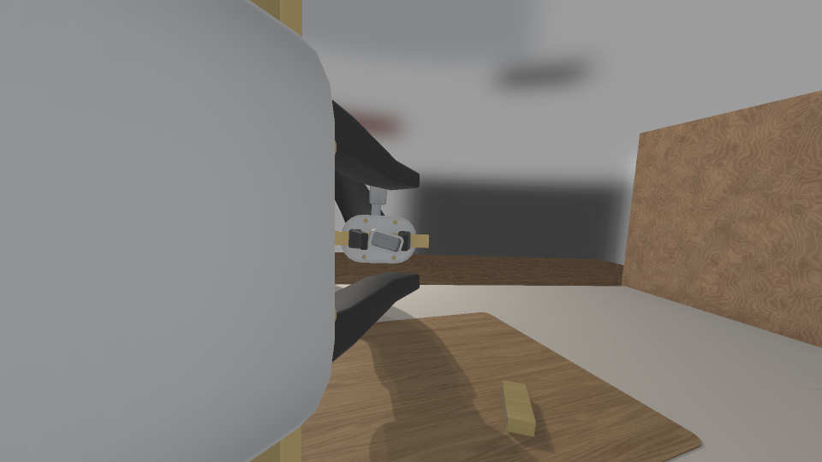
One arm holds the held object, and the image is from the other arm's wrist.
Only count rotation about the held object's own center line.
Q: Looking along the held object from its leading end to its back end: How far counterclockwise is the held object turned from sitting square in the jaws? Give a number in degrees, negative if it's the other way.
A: -15
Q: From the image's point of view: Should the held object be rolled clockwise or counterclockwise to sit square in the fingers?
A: counterclockwise
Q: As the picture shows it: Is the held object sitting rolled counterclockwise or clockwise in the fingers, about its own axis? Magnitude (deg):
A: 15 degrees clockwise
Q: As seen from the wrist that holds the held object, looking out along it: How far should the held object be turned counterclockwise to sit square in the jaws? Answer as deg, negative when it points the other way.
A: -15
